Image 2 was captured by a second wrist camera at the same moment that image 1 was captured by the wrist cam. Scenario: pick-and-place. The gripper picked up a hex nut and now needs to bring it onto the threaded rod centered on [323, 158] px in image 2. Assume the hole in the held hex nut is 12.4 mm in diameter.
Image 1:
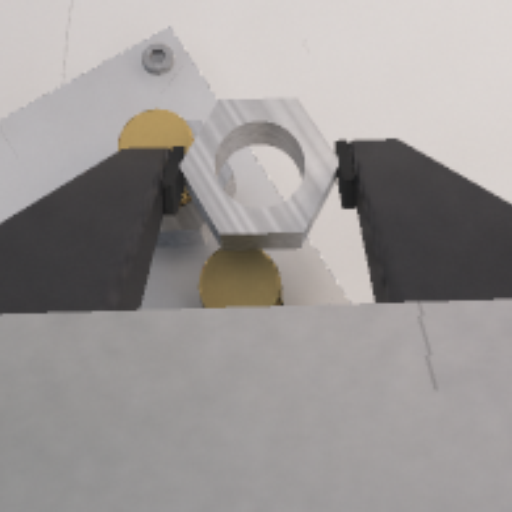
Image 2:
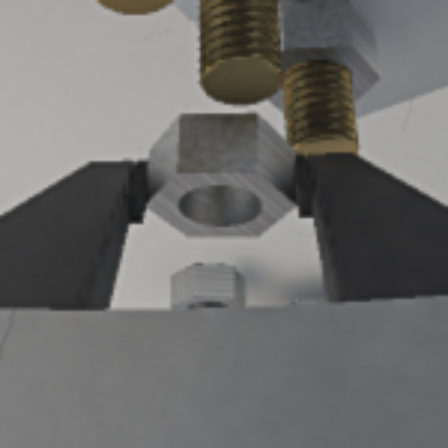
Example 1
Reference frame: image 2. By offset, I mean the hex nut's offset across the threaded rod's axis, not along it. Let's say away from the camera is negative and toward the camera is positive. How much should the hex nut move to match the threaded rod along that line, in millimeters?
-8.5 mm

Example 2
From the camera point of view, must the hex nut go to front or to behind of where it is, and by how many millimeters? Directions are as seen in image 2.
To behind, 8.5 mm

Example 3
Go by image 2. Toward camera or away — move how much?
8.5 mm away from the camera.

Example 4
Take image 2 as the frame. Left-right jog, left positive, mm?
-15.7 mm

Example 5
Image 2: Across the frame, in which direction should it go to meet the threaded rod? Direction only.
right
